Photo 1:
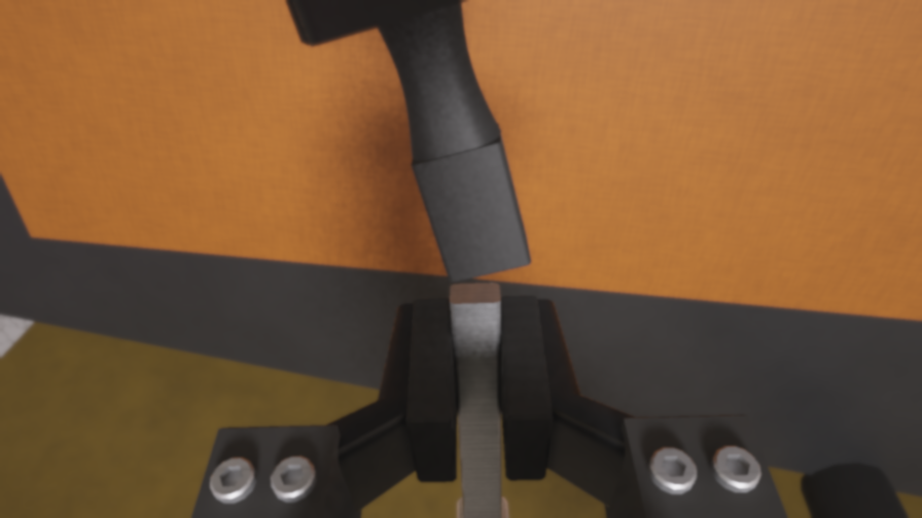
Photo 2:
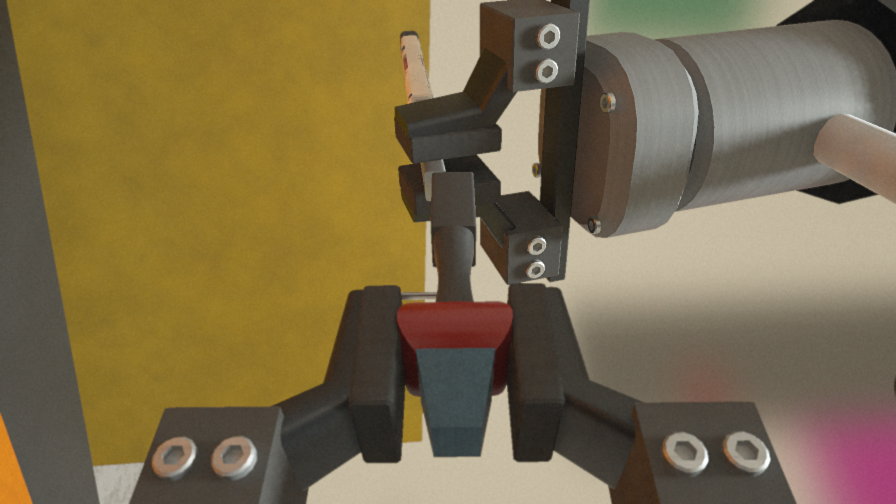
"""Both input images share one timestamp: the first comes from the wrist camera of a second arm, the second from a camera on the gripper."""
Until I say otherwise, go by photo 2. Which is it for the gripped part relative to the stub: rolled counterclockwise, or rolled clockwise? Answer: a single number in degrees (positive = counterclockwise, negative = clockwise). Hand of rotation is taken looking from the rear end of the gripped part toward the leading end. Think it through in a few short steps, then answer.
Across its leading end, its midline runs from (432, 192) to (473, 191)
Matched to the stub, that would run from (432, 192) to (473, 191)
So it's rolled about 0°
=> 0

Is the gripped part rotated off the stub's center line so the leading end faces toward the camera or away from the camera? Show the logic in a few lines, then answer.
If it were straight, the gripped part would be seen about 27° from end-on
It's seen about 39° from end-on
Its rear end leans 39 - 27 = 12° away from the camera, so its leading end points toward the camera
=> toward

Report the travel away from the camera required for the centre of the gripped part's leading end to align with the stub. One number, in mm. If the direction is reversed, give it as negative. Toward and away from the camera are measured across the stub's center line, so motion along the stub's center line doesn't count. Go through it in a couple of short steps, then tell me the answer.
Photo 2: leading end at (452, 192), stub at (435, 186)
Photo 1: leading end at (489, 259), stub at (475, 293)
Let g be the gap along the axis, d the offset away from photo 2's camera, and s the offset to the right in photo 2
s ≈ 3.7 mm
In photo 2 it looks 2.1 mm out along the axis: 0.43 g + 0.9 d - 0.03 s = 2.1
In photo 1 it looks 4.9 mm out along the axis: 0.8 g - 0.09 d - 0.59 s = 4.9
Solving: g = 8.7 mm, d = -1.7 mm
=> +1.7

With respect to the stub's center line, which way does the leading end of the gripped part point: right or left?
right

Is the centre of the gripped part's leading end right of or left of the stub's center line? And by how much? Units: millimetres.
right, 3.7 mm

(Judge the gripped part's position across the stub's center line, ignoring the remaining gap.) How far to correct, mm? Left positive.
3.7 mm

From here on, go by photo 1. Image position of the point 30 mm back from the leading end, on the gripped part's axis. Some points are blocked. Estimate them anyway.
(431, 58)

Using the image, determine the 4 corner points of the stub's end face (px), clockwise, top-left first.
(450, 284), (499, 282), (501, 302), (449, 304)

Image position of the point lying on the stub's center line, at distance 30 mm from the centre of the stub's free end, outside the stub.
(468, 114)

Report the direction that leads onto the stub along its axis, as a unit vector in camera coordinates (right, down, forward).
[0.05, 0.83, 0.55]

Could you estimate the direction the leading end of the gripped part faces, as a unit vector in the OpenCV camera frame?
[0.27, 0.85, 0.44]

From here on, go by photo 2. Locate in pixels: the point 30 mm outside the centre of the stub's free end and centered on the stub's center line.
(447, 248)

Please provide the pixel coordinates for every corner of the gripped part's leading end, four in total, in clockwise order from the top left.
(431, 171), (473, 170), (472, 211), (433, 212)

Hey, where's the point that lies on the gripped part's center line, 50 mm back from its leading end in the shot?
(455, 374)

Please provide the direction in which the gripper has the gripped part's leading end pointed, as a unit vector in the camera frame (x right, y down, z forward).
[0.00, -0.70, 0.71]

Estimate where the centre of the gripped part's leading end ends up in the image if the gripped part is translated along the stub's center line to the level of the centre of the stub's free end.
(449, 176)

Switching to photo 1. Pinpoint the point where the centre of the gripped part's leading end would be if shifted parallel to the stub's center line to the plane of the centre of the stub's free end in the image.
(490, 305)
